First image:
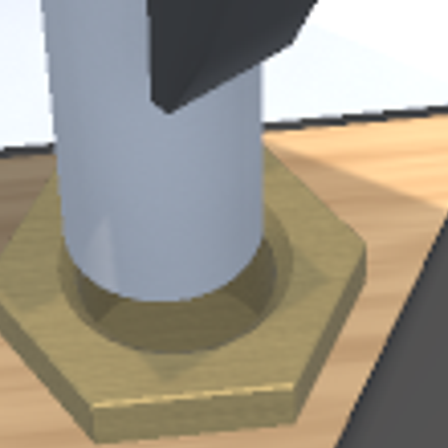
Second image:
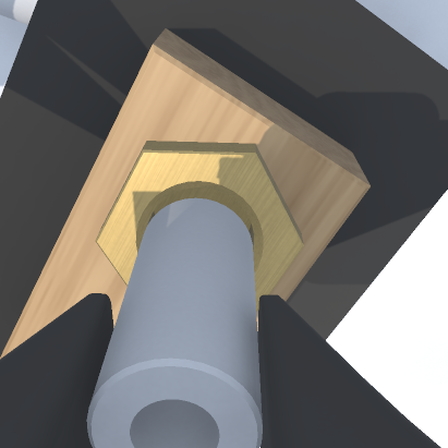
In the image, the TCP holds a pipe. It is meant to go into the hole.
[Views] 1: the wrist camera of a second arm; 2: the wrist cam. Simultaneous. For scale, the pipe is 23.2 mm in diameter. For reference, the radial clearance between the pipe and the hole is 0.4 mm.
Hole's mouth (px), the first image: [175, 260]
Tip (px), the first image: [163, 223]
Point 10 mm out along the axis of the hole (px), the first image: [172, 205]
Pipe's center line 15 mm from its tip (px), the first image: [158, 135]
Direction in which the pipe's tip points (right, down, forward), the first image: [0.03, 0.70, 0.72]
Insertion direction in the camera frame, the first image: [0.03, 0.70, 0.72]
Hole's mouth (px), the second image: [199, 244]
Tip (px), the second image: [197, 252]
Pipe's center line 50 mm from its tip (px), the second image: [179, 394]
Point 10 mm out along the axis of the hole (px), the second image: [197, 263]
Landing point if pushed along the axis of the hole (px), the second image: [199, 237]
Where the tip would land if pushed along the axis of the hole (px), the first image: [165, 267]
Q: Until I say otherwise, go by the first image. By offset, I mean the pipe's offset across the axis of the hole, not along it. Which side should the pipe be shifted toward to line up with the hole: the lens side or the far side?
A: the far side
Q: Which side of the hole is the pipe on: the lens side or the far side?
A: the lens side
